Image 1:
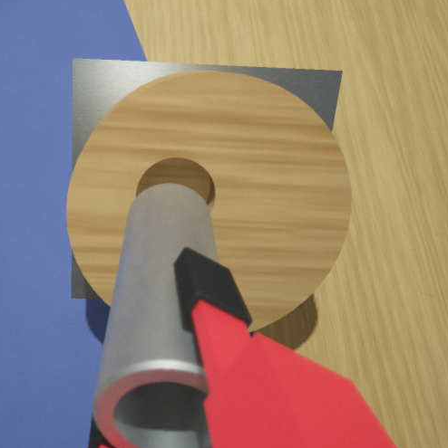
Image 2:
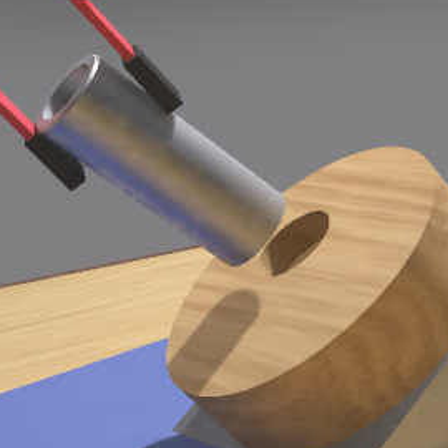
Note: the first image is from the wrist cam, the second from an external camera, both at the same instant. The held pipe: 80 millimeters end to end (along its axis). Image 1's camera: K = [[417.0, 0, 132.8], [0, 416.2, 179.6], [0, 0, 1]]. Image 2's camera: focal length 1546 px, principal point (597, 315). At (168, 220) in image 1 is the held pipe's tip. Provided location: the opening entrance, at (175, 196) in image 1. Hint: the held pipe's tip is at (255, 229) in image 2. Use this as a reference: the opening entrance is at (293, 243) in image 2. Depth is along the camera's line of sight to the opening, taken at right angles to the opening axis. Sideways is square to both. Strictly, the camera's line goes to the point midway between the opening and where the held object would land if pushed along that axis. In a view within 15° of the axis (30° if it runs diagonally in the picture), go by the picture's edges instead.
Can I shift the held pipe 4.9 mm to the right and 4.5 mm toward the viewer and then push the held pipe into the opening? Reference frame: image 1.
Not yet. Tilt the held pipe's back end 7° to the right and 8° toward the viewer, pivoting on its tip. Then make that move, and guide it straight in.
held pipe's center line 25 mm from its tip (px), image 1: (168, 259)
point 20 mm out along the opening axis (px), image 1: (180, 213)
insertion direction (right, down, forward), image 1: [0.00, -0.27, 0.96]
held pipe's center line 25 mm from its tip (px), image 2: (199, 189)
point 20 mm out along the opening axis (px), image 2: (257, 205)
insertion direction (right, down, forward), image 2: [0.52, 0.65, 0.56]
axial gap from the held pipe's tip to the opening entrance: 13.0 mm
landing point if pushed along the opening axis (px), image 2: (278, 254)
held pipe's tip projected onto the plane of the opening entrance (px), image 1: (166, 209)
